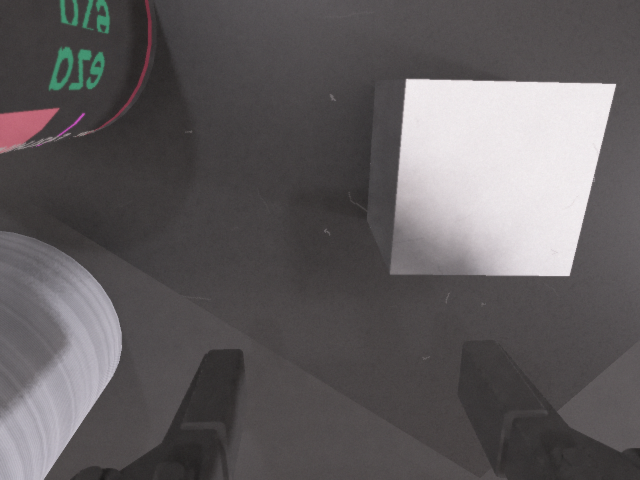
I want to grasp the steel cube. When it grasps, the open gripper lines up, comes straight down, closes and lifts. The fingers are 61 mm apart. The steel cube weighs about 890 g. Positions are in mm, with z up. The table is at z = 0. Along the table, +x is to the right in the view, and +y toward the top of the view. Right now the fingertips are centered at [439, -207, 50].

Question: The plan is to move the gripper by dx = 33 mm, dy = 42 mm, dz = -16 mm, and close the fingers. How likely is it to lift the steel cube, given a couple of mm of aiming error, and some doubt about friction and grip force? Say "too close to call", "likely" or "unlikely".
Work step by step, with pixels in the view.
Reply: Open fingertips: [361, 219] and [570, 212]
Their height above the table: 34 mm
Way in: clear.
The fingers overlap it by 15 mm from their tips.
Width at the pads: 48 mm
Once gripped, the pads press on it head-on.
Weight: about 890 g
Center of mass: [462, 167], 12 mm horizontally from the middle of where it's gripped
The pads can hold that.
Answer: likely

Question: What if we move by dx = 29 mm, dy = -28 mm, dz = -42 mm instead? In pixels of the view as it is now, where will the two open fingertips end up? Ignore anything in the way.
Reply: [336, 365] and [488, 359]

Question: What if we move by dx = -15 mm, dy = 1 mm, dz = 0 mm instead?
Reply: [193, 375] and [408, 368]
